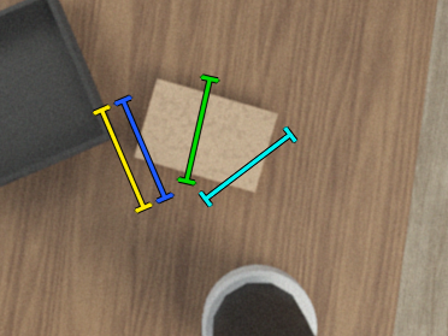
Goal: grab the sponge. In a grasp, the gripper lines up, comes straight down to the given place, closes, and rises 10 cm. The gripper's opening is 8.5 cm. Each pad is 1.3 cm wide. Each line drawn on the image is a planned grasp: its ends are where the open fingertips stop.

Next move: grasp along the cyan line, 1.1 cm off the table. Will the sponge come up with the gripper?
No.
